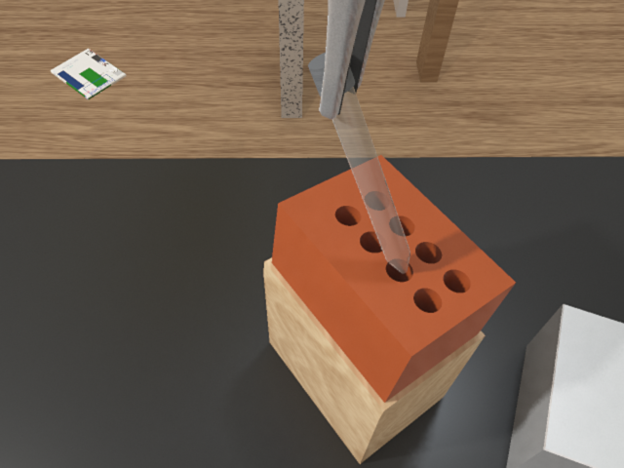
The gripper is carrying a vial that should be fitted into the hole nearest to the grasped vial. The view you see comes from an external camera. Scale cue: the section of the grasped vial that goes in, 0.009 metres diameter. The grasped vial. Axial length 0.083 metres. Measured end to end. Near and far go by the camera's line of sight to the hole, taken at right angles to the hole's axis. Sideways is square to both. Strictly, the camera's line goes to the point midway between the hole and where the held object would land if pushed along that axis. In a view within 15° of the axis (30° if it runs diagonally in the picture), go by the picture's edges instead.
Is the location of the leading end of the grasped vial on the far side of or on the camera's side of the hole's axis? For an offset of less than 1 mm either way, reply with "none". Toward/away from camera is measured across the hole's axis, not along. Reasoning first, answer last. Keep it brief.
Tip at x=403, y=271, hole at x=399, y=270
Gap along the axis ≈ 0.7 mm
Pushed straight in, it lands at x=403, y=272
Its miss has a component of 0.4 px towards the camera
Scale that way ≈ 2.19 px/mm
Offset = 0.4 / 2.19 = 0.2 mm
So: none
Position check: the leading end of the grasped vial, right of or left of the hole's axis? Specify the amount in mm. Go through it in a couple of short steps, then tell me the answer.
Tip at x=403, y=271, hole at x=399, y=270
Gap along the axis ≈ 0.7 mm
Pushed straight in, it lands at x=403, y=272
Its miss has a component of 4.5 px right
Scale that way ≈ 2.8 px/mm
Offset = 4.5 / 2.8 = 1.6 mm
So: right, 1.6 mm
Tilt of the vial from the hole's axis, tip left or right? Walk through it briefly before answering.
Tip at x=403, y=271
50 mm back along its center line: x=362, y=158
If it were straight, that would be at x=446, y=175
The difference has a component of 84.8 px left
At about 3.34 px/mm, that's 84.8 / 3.34 = 25.4 mm
Its tail end leans asin(25.4 / 50) = 31° that way, so its tip points right
So: right
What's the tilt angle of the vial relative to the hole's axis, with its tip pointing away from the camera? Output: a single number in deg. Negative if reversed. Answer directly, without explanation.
-1
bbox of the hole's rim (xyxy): [385, 258, 413, 282]
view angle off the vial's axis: 48 deg
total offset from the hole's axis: 1.6 mm
